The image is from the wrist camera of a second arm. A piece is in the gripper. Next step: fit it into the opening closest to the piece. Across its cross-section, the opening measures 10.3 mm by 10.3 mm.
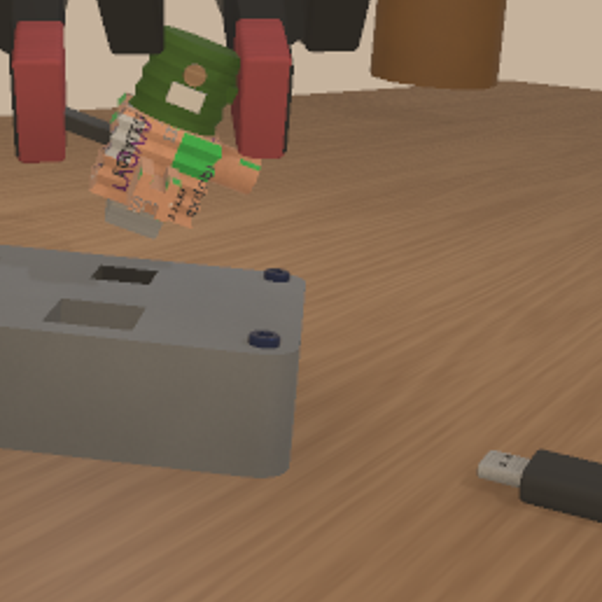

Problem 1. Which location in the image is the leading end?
(129, 222)
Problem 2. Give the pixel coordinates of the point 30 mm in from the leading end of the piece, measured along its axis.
(189, 76)
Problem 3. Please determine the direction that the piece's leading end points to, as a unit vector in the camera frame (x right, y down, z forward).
[-0.38, 0.91, 0.17]
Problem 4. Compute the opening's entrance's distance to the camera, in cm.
22.8 cm
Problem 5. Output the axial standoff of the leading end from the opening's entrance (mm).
8.9 mm
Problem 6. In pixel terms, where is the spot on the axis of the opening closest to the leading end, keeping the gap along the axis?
(127, 227)
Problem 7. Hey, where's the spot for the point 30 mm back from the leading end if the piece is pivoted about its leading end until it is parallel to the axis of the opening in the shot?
(141, 62)
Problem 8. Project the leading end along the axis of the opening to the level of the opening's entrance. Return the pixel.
(126, 269)
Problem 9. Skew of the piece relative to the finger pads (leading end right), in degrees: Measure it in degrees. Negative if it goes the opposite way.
-21.9
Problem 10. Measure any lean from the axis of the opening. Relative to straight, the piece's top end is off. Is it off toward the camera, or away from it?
toward
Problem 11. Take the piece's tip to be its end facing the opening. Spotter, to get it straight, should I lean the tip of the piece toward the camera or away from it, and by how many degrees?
Toward the camera, 6.2°
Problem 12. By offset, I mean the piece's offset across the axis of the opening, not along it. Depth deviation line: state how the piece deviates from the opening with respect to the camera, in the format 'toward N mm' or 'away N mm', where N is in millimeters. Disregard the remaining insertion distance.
away 4.5 mm
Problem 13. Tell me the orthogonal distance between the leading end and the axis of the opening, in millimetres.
4.5 mm
